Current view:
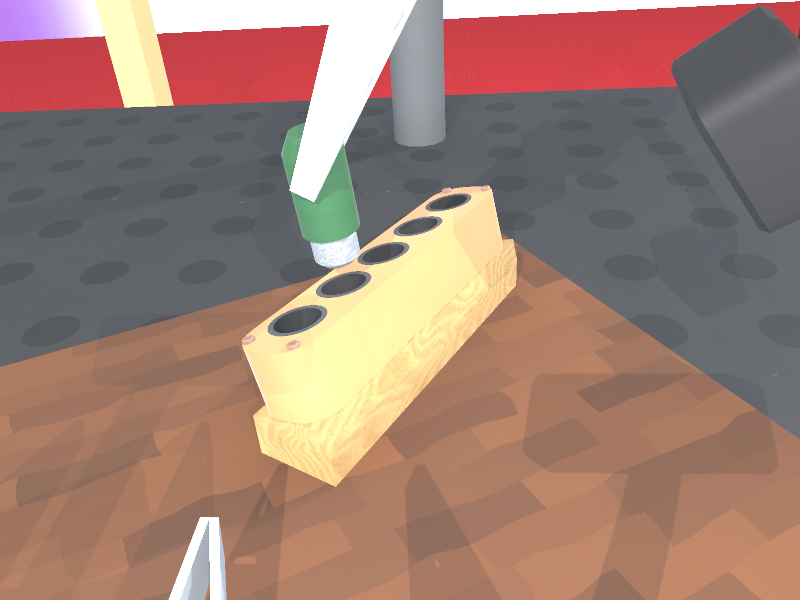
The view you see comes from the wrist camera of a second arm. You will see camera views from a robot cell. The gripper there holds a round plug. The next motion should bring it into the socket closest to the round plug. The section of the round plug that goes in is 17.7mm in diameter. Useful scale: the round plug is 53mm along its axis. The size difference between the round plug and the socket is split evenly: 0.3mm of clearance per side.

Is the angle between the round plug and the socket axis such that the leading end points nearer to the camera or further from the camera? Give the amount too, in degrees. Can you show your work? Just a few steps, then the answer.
If it were straight, the round plug would be seen about 70° from end-on
It's seen about 61° from end-on
Its back end leans 70 - 61 = 9° nearer to the camera, so its leading end points further from the camera
Answer: Further, 9°
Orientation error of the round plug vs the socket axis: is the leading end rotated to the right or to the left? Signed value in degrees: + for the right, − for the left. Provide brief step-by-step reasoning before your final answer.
Leading end at [338, 260]
20 mm back along its center line: [327, 213]
If it were straight, that would be at [323, 211]
The difference has a component of 3.4 px to the right
At about 2.7 px/mm, that's 3.4 / 2.7 = 1.3 mm
Its back end leans asin(1.3 / 20) = 4° that way, so its leading end points to the left
Answer: -4
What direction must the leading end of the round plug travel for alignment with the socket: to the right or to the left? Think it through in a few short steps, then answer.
Leading end at [338, 260], socket at [343, 284]
Gap along the axis ≈ 10.1 mm
Pushed straight in, it lands at [346, 283]
Its miss has a component of 2.6 px to the right
Scale that way ≈ 2.56 px/mm
Offset = 2.6 / 2.56 = 1.0 mm
Answer: Left
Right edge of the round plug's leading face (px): [354, 256]
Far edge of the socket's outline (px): [341, 276]
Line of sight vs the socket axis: 68°
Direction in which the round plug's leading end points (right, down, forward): [0.15, 0.82, 0.55]
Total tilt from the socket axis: 10°
